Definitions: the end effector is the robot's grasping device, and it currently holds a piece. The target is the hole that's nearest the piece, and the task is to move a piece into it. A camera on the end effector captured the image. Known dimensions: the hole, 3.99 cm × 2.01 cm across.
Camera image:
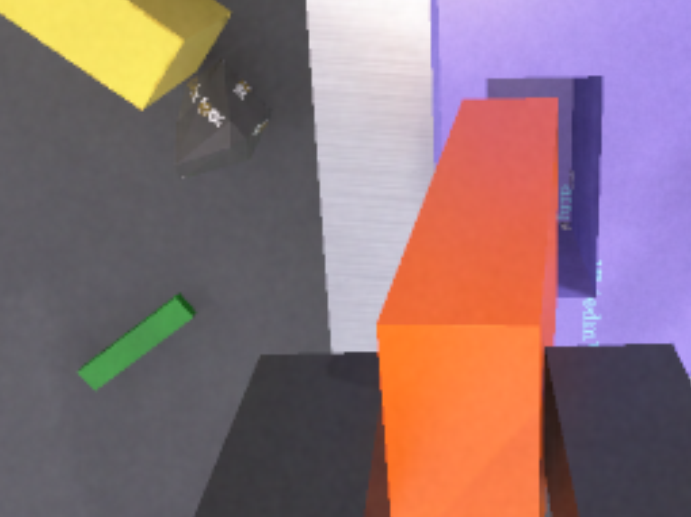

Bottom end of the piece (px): (511, 204)
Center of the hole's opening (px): (543, 192)
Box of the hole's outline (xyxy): [486, 76, 603, 299]
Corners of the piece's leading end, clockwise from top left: (462, 98), (558, 97), (556, 301), (468, 300)
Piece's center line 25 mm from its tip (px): (502, 259)
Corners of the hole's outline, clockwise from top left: (486, 78), (603, 76), (596, 297), (488, 299)
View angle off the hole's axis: 14.7°
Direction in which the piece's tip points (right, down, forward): [0.10, -0.49, 0.87]
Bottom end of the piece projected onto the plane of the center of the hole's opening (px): (508, 185)
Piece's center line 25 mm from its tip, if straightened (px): (519, 247)
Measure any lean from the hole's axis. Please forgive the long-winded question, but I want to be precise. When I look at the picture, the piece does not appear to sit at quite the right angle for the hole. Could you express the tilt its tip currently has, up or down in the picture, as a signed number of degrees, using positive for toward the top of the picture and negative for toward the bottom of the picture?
+4.2°
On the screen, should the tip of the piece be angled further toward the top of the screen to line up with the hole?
No
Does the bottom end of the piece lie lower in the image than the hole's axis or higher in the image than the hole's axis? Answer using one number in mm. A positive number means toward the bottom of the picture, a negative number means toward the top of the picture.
-1.4
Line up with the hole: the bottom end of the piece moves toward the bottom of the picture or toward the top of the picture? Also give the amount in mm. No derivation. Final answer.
1.4 mm down
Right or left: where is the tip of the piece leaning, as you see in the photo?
right
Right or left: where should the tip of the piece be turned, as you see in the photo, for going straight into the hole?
left
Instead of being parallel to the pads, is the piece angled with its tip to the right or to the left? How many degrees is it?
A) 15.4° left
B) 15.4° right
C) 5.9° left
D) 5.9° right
D
